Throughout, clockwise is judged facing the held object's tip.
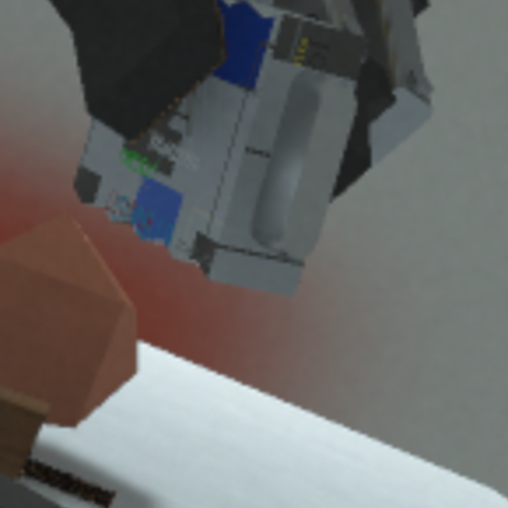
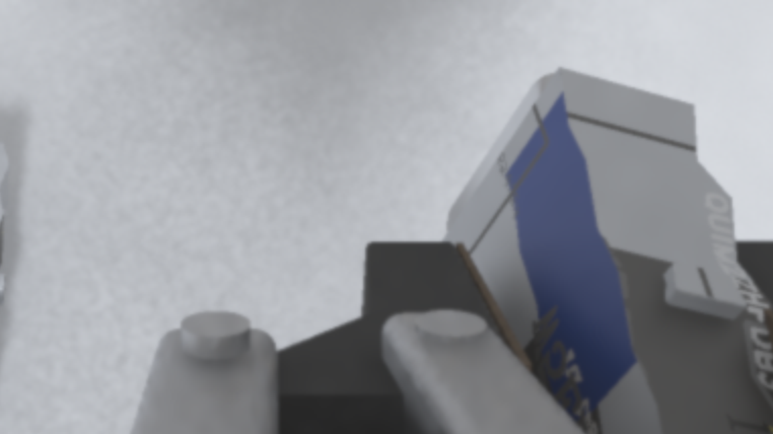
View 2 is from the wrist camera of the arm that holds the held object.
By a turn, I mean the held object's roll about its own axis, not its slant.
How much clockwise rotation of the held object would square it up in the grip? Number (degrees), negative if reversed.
19.3
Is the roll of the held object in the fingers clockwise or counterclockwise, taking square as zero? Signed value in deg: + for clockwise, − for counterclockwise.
-19.3
